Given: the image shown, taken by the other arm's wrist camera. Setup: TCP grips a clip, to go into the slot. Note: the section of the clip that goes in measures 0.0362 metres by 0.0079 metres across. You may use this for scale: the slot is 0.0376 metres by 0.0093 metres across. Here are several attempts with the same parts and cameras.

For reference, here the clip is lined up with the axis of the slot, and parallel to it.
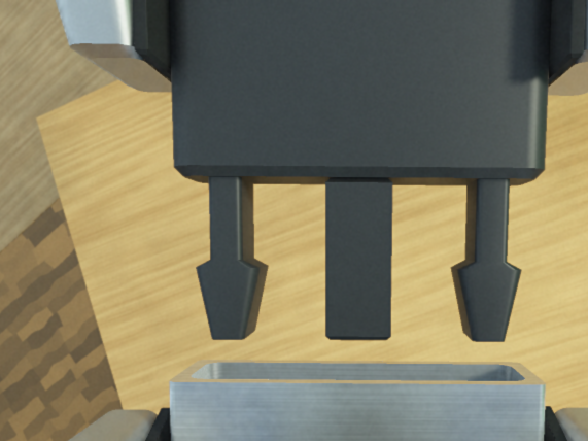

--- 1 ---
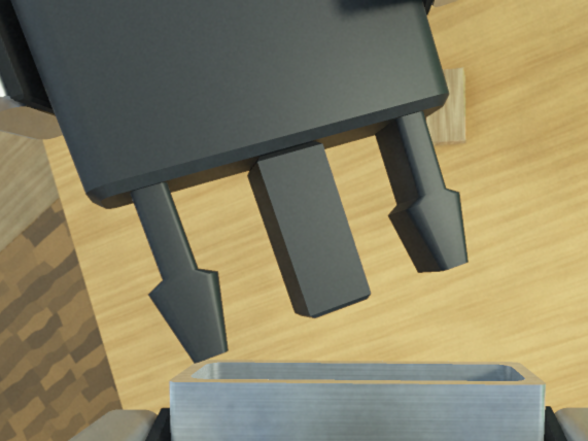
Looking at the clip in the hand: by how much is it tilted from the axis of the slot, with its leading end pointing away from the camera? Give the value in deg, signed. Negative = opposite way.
1
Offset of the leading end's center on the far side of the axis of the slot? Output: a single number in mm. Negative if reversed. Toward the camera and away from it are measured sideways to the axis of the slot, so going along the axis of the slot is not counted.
-1.4

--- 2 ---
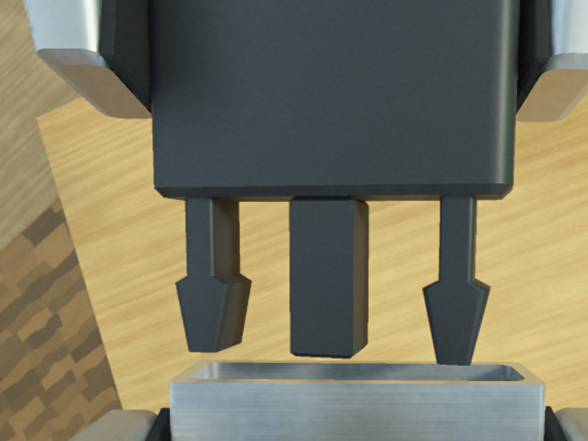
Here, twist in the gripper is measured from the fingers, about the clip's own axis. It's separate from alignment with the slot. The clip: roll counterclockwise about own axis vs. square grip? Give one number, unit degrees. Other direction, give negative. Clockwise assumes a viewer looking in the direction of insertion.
-12
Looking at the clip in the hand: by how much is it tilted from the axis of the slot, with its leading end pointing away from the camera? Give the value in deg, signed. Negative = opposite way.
0
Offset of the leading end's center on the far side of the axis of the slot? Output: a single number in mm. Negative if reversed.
0.0

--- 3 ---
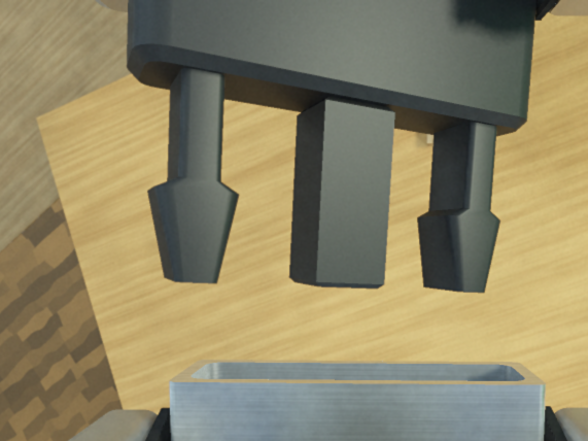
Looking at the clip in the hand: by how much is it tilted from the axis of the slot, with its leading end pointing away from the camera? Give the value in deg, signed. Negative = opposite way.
-1
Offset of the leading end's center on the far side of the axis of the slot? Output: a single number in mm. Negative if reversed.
-8.0
